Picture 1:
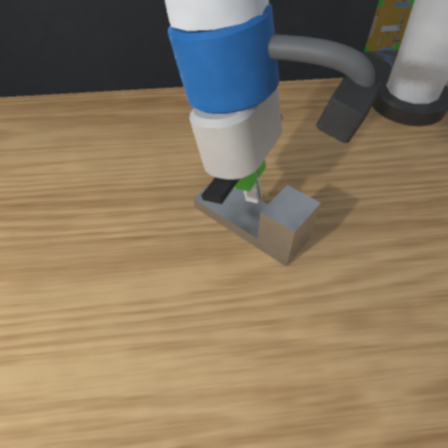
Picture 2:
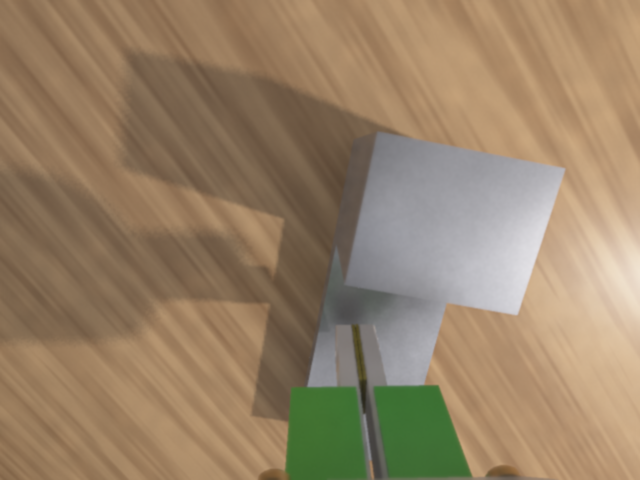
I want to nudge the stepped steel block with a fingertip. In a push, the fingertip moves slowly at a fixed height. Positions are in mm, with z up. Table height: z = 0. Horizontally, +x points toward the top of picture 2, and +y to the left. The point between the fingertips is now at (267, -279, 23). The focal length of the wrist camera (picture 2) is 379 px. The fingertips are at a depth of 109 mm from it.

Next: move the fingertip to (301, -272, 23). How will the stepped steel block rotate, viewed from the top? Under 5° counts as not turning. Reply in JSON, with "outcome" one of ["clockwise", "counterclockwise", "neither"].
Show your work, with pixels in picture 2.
The push goes from (354, 340) to (332, 222).
In picture 2, it goes mostly up.
The center of mass is at (396, 273). Projected to the push's height, it's at (401, 280).
The push's line passes left of the center of mass.
Pushing up, left of the center of mass, turns it clockwise.
Answer: {"outcome": "clockwise"}

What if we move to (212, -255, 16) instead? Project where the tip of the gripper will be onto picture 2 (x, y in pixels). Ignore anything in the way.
(280, 477)
